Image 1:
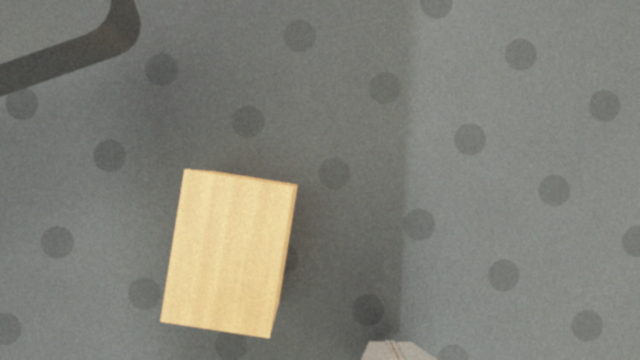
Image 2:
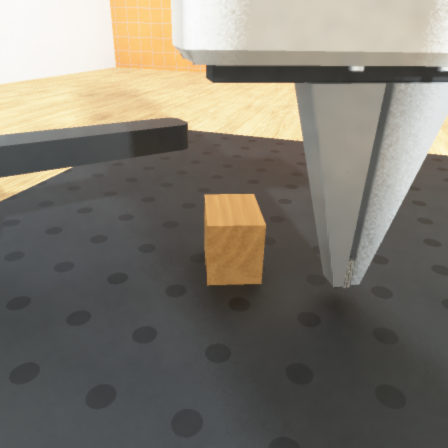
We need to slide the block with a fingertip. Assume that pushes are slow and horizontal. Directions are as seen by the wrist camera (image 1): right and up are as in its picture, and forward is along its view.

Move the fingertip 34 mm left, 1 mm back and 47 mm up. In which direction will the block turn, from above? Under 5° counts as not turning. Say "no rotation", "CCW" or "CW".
CCW

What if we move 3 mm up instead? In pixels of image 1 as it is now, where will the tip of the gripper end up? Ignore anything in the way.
(389, 350)
